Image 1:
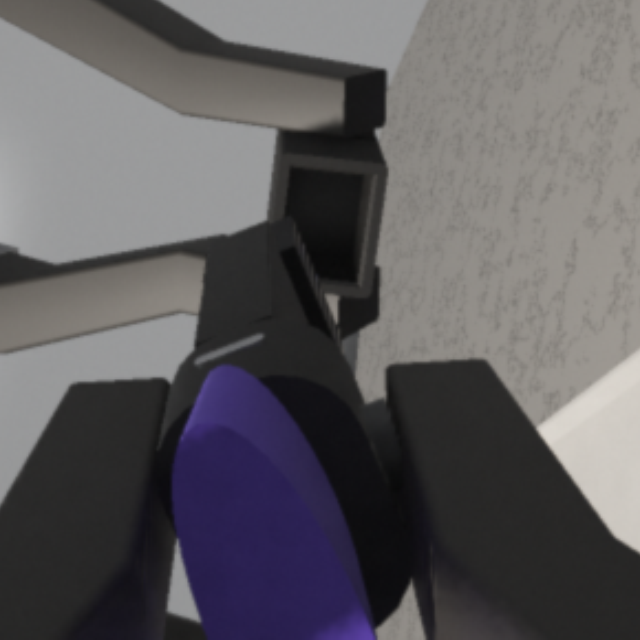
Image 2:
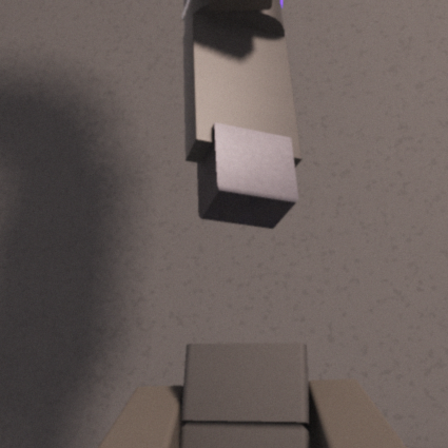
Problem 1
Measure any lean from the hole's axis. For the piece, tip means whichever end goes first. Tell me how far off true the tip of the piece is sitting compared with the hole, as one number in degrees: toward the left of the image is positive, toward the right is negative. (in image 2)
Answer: -5°

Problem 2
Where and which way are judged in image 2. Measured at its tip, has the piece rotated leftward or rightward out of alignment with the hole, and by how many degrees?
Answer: Rightward, 5°

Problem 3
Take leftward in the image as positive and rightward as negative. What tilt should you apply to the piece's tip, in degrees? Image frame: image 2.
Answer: 5°

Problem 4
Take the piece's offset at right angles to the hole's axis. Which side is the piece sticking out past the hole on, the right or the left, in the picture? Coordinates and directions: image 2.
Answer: left

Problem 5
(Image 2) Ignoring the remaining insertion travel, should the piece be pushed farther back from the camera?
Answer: Yes.
